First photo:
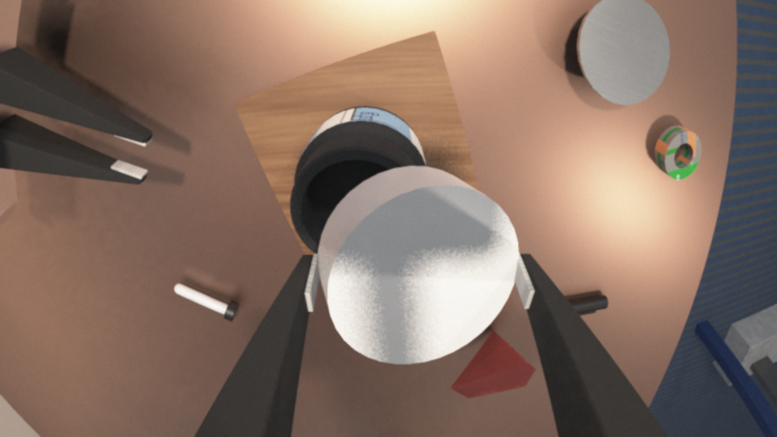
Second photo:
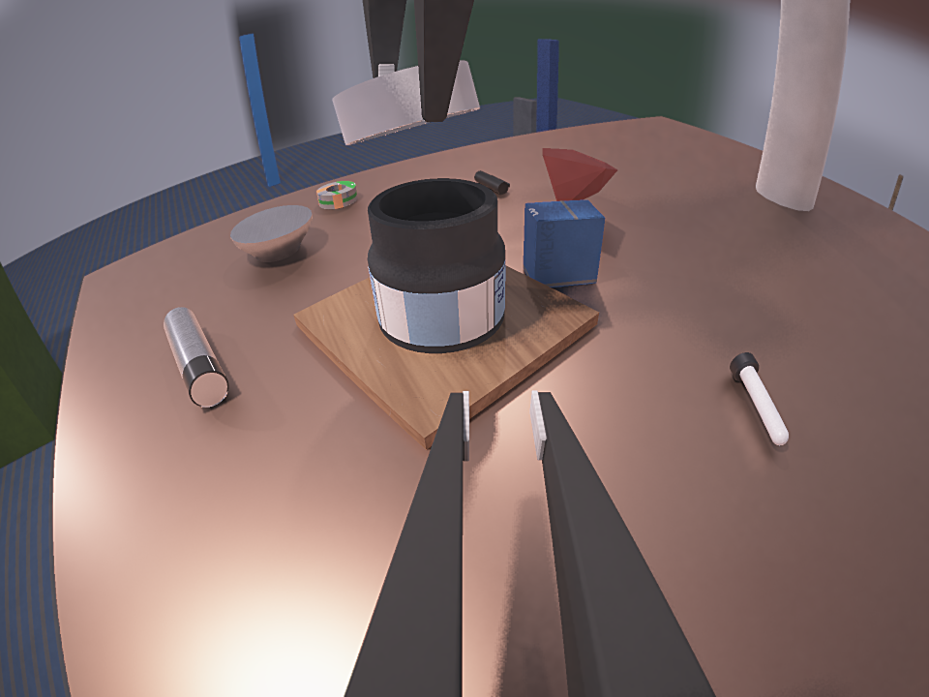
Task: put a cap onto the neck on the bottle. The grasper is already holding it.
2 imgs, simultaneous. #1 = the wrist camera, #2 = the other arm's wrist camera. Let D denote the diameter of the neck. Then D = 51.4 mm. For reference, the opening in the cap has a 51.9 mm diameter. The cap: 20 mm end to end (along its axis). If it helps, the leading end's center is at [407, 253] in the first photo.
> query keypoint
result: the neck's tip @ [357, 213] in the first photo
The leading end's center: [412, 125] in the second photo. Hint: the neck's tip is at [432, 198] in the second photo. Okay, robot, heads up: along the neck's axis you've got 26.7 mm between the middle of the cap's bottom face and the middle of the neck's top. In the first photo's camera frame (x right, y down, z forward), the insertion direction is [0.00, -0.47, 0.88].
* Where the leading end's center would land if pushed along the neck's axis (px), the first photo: [404, 213]
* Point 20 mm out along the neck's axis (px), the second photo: [428, 150]

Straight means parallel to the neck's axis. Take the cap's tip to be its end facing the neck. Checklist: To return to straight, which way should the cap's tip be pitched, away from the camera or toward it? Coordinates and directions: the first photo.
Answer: The tip should be pitched 7° toward the camera.

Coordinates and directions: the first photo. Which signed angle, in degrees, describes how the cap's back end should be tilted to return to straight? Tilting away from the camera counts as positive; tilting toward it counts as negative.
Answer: +7°
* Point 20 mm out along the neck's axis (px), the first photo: [352, 241]
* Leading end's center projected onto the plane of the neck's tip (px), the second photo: [417, 186]
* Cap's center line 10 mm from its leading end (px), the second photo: [406, 102]
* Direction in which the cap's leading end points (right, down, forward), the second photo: [0.24, 0.86, 0.45]

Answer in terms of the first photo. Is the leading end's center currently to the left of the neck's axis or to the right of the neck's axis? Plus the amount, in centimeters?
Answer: 1.74 cm right
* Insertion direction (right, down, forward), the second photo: [0.04, 0.76, 0.65]

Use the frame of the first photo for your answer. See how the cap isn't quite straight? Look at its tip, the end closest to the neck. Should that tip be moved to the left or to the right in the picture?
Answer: Right
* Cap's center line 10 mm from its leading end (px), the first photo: [418, 268]

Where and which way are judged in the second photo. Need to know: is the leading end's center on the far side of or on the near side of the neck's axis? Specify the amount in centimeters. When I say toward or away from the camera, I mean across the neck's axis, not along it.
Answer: 1.66 cm to the far side
